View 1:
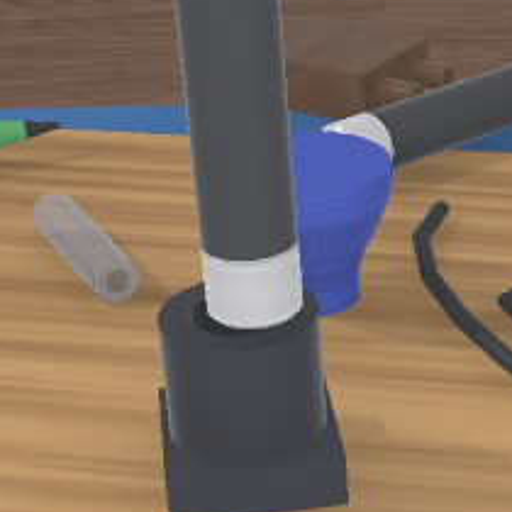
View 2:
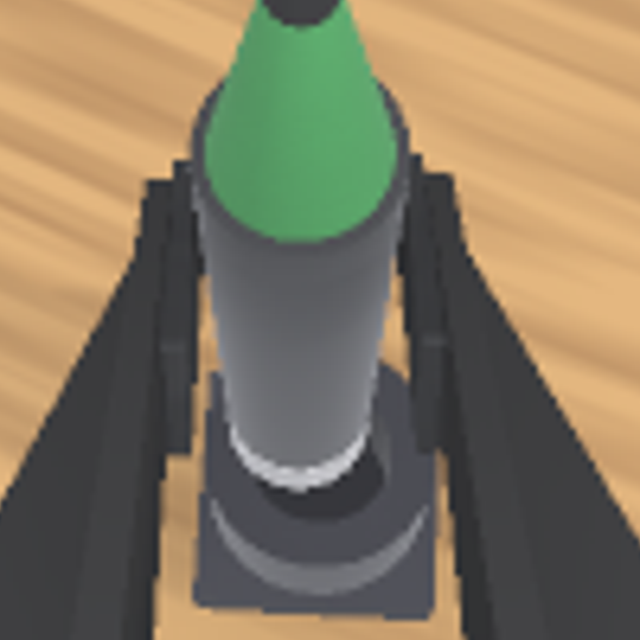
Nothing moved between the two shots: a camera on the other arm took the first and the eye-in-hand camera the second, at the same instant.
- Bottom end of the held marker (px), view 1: (255, 309)
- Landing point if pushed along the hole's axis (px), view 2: (298, 427)
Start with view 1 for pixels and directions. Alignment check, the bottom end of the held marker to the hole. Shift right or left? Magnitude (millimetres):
Left, 3.0 mm
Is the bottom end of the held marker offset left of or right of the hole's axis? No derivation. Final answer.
Right
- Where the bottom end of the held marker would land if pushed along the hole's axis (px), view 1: (256, 318)
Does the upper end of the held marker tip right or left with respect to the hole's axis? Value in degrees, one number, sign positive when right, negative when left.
0
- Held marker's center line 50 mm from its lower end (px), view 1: (230, 35)
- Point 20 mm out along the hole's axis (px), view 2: (321, 415)
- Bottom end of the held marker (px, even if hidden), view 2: (298, 423)
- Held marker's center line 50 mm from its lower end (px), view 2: (299, 316)
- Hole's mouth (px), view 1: (238, 312)
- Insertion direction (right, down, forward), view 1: [0.01, 0.89, 0.47]
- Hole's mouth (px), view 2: (320, 453)
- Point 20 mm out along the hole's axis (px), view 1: (229, 210)
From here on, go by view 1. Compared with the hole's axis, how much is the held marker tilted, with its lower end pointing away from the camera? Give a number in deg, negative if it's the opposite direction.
-1
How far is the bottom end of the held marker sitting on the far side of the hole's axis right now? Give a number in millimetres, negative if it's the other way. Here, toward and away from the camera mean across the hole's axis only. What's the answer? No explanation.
-3.1
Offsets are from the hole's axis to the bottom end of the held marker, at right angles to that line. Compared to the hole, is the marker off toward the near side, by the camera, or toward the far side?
Toward the near side, 3.1 mm.
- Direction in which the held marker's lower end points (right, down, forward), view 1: [0.02, 0.89, 0.45]
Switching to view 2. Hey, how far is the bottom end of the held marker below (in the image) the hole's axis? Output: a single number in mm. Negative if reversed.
-3.4
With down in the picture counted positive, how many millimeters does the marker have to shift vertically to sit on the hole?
3.4 mm
